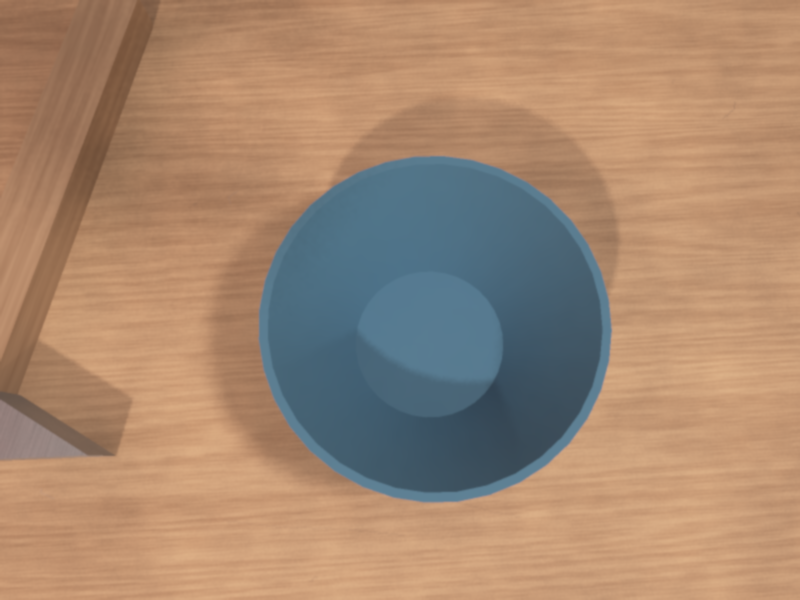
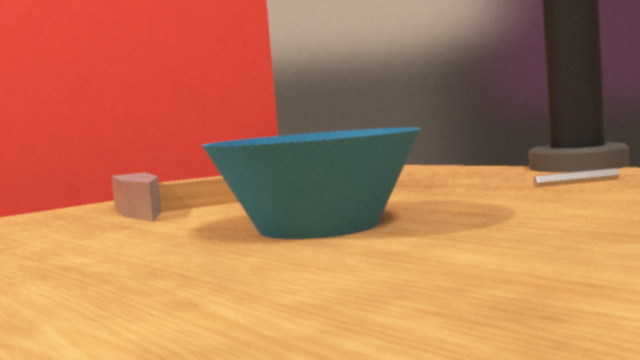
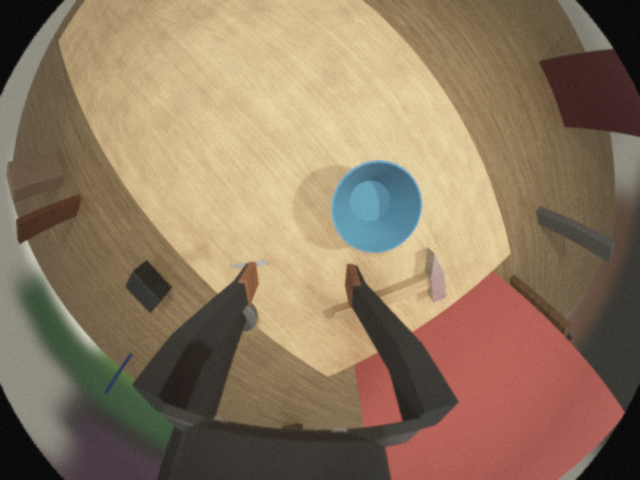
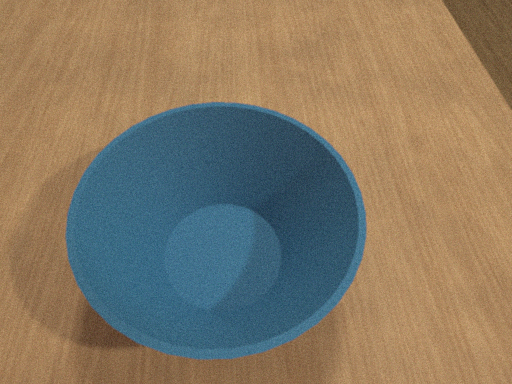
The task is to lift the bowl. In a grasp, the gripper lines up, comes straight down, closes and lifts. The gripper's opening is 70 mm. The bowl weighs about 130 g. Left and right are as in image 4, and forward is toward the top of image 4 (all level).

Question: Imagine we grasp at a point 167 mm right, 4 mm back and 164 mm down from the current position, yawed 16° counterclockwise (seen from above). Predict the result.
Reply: A finger hits the bowl on the way in.
